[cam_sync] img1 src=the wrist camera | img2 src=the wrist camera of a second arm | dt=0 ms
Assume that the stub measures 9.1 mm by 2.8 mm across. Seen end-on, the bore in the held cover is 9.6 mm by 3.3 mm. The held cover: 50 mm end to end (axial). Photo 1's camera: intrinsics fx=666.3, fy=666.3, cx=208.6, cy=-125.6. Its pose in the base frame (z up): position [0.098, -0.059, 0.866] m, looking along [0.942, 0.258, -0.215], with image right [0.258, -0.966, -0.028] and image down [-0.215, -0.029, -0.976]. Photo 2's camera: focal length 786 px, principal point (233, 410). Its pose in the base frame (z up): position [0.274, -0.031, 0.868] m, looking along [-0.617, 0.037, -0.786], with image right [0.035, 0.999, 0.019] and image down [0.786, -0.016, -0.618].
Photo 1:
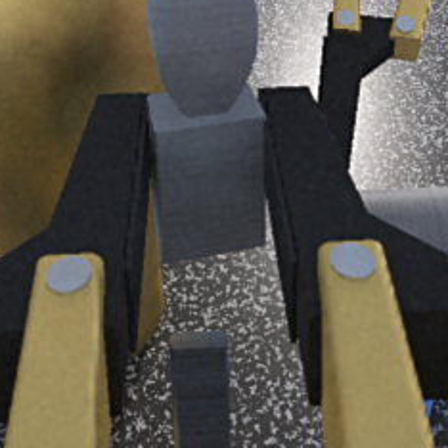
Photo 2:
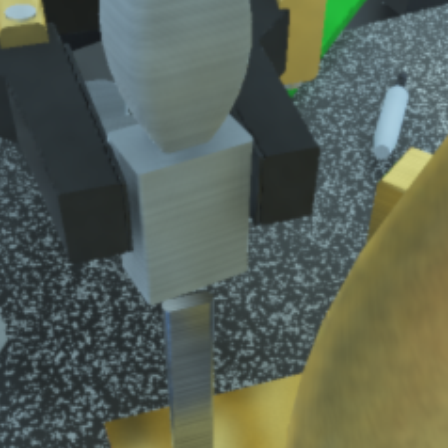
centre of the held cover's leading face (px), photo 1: (208, 232)
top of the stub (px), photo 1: (198, 339)
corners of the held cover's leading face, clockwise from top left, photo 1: (152, 219), (250, 202), (267, 247), (161, 267)
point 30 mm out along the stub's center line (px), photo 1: (192, 166)
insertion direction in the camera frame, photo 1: [0.03, 0.98, 0.21]
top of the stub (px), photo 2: (187, 301)
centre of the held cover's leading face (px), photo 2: (185, 268)
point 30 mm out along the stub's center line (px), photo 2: (182, 144)
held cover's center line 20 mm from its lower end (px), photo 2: (180, 152)
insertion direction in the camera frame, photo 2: [-0.02, 0.62, 0.79]
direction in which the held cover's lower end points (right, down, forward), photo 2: [-0.02, 0.62, 0.79]
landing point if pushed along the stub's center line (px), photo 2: (187, 330)
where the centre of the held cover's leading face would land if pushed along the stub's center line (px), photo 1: (210, 303)

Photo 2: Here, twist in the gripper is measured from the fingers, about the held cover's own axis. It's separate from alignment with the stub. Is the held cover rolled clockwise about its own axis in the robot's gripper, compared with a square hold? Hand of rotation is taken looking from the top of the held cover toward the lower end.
no

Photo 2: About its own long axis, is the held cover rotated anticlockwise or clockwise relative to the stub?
anticlockwise

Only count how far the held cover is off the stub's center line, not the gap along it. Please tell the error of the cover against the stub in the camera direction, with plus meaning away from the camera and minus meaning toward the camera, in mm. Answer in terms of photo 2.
-6.8 mm
